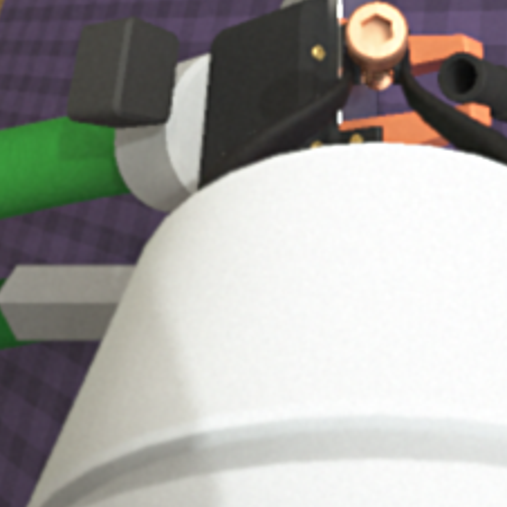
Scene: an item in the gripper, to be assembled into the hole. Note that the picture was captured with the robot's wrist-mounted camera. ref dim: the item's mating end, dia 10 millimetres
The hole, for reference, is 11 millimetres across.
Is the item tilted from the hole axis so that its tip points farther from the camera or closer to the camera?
farther

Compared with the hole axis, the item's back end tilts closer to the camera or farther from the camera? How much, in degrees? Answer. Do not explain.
closer, 31 deg

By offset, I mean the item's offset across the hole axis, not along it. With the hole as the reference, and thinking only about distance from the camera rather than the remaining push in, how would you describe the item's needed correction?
Closer to the camera

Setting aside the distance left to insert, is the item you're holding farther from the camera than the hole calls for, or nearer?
Farther

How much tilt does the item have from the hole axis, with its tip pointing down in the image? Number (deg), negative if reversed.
+13

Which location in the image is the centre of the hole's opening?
[460, 76]

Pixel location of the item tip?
[376, 76]

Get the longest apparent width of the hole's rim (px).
36 px

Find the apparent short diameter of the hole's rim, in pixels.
33 px

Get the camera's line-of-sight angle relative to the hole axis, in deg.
27 deg

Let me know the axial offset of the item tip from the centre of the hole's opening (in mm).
3 mm

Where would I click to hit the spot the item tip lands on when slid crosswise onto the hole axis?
[456, 74]

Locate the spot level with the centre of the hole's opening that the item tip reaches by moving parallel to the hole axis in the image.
[381, 77]

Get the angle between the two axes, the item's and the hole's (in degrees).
34 deg
